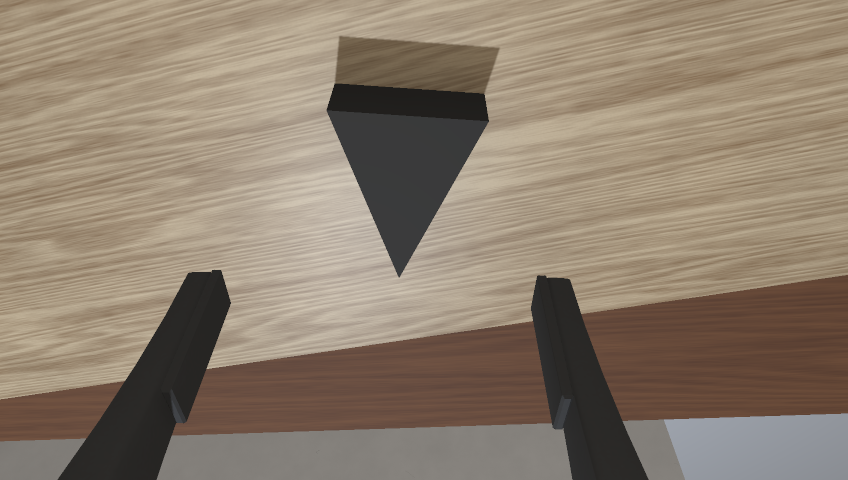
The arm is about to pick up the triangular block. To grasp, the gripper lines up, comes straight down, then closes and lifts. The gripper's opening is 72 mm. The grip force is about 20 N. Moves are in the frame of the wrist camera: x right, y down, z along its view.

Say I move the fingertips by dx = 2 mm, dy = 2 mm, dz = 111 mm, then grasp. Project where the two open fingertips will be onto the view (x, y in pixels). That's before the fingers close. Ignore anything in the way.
[321, 270] and [488, 273]

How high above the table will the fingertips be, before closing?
11 mm

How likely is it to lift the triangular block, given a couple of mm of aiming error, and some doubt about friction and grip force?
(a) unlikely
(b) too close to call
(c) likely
b
